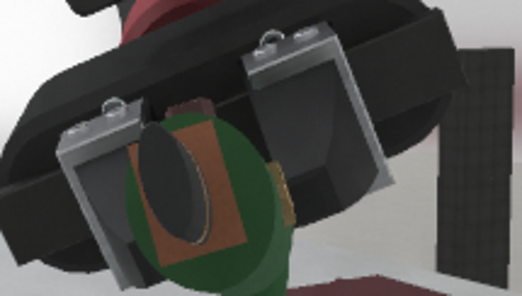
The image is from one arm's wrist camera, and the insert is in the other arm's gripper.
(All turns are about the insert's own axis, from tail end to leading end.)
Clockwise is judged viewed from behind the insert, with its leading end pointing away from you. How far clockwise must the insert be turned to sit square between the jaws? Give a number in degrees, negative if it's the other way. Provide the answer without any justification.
+5.3
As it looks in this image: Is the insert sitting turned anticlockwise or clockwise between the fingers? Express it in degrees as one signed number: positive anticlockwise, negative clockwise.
-5.3
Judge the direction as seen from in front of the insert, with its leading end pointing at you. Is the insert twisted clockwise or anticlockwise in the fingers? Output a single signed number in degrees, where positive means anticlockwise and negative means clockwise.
-5.3
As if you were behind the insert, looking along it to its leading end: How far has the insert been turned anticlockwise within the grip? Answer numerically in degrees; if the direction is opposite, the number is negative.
+5.3
